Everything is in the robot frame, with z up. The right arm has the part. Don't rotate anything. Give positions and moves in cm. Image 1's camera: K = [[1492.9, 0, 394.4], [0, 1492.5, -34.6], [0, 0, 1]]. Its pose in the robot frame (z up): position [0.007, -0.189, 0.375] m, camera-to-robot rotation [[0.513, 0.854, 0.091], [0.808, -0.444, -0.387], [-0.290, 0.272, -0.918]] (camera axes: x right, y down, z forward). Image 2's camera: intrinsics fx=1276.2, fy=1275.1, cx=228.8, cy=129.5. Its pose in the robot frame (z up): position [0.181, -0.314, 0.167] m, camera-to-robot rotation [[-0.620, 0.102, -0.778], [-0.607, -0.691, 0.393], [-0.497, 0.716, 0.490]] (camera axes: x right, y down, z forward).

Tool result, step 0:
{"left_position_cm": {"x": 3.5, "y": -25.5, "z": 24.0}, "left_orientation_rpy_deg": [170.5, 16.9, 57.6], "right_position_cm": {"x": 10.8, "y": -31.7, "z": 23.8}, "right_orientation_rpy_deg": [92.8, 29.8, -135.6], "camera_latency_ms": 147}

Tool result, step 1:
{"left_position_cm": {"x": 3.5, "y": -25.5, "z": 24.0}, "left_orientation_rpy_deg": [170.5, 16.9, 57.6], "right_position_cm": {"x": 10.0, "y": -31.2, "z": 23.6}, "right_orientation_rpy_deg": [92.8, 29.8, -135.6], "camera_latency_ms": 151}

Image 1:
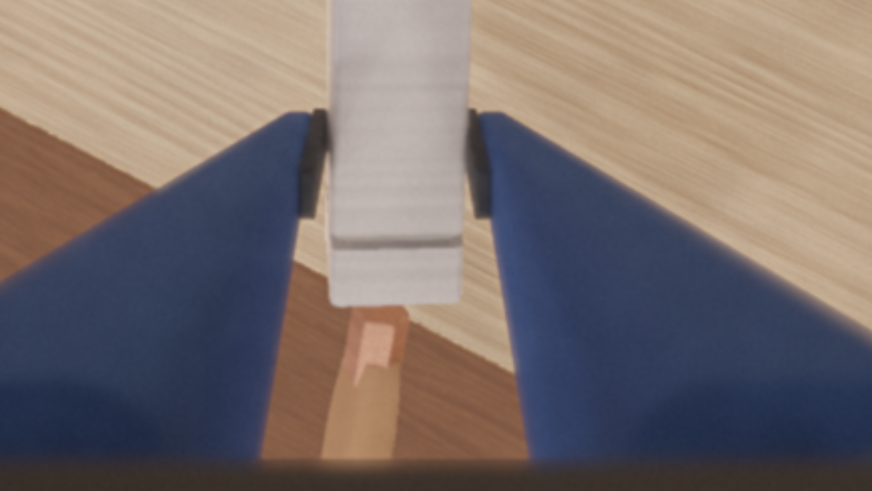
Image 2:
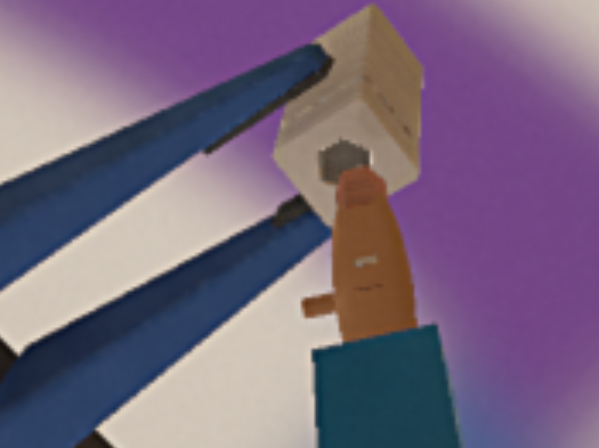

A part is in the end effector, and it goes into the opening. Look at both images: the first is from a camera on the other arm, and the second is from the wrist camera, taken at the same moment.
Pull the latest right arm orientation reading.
[92.8, 29.8, -135.6]
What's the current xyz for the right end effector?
{"x": 10.0, "y": -31.2, "z": 23.6}
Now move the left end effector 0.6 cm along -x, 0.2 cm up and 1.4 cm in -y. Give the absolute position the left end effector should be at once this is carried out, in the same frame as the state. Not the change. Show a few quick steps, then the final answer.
Now at {"x": 3.5, "y": -25.5, "z": 24.0}
Move by {"x": -0.6, "y": -1.4, "z": 0.2}
x: 3.5 - 0.6 = 2.9
y: -25.5 - 1.4 = -26.9
z: 24.0 + 0.2 = 24.2
So: {"x": 2.9, "y": -26.9, "z": 24.2}
